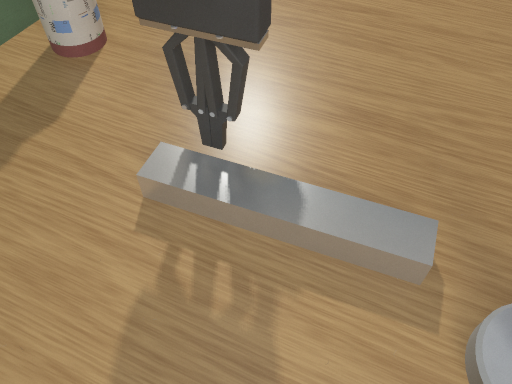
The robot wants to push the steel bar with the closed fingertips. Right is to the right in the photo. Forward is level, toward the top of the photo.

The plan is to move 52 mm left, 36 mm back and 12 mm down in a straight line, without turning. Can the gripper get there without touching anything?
No.
